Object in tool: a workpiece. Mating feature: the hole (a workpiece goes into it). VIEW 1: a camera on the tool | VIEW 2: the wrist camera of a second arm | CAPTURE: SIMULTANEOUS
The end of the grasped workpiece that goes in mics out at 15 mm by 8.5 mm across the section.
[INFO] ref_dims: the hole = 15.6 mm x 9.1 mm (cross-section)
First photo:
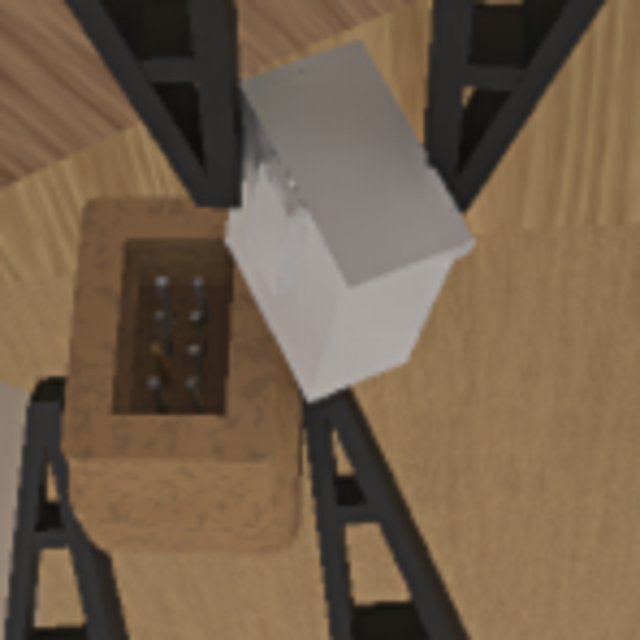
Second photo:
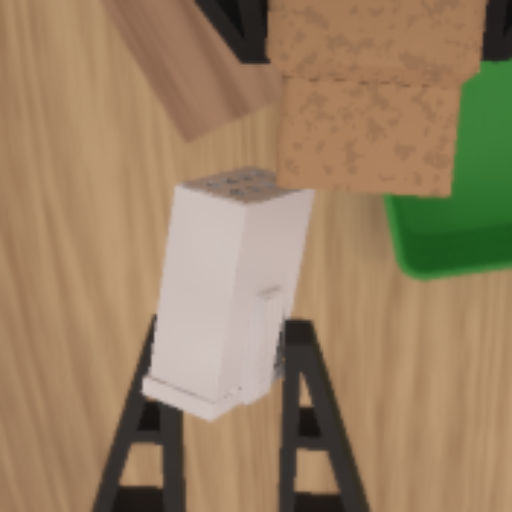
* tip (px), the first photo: (315, 301)
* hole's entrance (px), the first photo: (174, 324)
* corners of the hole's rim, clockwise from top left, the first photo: (124, 237), (236, 238), (226, 416), (110, 414)
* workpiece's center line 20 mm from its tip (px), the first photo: (347, 184)
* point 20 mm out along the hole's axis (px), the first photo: (145, 210)
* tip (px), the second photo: (248, 182)
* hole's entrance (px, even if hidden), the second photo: (358, 163)
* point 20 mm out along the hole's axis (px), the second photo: (345, 340)
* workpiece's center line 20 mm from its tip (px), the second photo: (220, 354)
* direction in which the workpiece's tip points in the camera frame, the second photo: [0.20, -0.87, -0.45]
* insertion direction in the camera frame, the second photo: [0.08, -0.88, -0.47]
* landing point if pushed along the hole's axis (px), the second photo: (249, 156)
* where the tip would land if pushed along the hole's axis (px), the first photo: (315, 316)

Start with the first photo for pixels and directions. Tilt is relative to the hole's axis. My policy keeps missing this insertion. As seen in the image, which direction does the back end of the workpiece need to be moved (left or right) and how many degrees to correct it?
Left, 7 degrees

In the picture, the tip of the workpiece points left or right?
left

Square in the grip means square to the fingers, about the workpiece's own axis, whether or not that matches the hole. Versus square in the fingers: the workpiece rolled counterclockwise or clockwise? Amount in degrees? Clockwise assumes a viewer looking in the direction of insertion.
counterclockwise, 28°

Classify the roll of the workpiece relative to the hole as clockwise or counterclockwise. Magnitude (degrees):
counterclockwise, 28°

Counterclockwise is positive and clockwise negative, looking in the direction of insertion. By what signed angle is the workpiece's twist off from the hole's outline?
+28°

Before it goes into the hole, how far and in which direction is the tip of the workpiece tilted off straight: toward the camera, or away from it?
2° away from the camera

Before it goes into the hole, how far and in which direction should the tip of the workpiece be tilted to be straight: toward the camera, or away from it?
2° toward the camera

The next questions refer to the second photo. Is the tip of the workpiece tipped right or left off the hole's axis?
right

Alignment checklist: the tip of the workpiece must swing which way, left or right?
left

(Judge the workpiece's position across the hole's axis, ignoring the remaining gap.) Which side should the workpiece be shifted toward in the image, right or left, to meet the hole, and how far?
Right, 11 mm

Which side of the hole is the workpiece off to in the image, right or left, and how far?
Left, 11 mm
